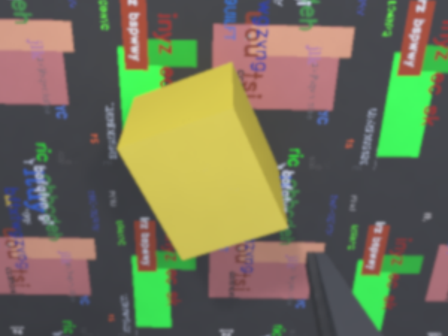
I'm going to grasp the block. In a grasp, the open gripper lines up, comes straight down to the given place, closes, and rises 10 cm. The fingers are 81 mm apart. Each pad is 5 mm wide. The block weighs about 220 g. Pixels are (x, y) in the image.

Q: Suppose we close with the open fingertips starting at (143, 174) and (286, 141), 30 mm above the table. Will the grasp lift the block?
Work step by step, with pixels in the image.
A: Way in: clear.
The fingers overlap it by 22 mm from their tips.
Width at the pads: 61 mm
Once gripped, the pads press on it about 5° from head-on.
Weight: about 220 g
Center of mass: (207, 159), 4 mm horizontally from the middle of where it's gripped
The pads can hold that.
Answer: Yes.
